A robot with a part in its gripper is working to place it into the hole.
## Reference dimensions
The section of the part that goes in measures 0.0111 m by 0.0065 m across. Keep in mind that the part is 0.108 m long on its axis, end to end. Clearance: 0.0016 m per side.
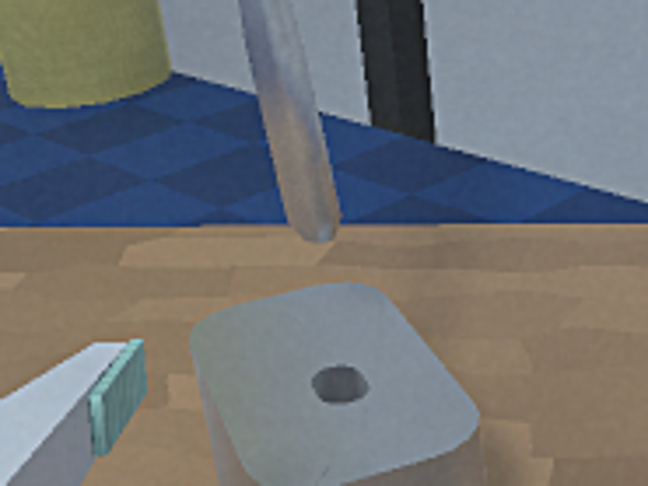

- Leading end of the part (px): (319,238)
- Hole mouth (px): (339,384)
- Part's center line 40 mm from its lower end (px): (268,18)
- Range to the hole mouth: 23.1 cm
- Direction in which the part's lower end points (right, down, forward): [0.17, 0.89, 0.41]
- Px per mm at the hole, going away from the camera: 2.7
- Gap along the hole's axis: 27.8 mm
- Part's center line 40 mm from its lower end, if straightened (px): (285,18)
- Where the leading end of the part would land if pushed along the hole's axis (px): (339,370)
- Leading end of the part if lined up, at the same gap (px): (319,249)
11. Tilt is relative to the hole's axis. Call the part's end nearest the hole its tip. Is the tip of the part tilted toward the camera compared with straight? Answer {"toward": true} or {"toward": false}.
{"toward": true}
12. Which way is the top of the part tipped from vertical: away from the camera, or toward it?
away
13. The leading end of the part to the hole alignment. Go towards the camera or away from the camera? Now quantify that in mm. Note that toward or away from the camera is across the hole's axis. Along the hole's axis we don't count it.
Towards, 5.2 mm
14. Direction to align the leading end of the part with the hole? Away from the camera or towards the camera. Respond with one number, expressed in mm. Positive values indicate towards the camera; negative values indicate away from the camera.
+5.2
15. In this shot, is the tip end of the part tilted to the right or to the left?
It's tilted to the right.
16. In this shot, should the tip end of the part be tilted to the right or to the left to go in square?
It should be tilted to the left.
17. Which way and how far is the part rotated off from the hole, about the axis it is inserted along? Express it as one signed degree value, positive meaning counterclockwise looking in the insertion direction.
+30°
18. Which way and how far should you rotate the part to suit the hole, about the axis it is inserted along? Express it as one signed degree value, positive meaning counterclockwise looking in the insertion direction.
-30°
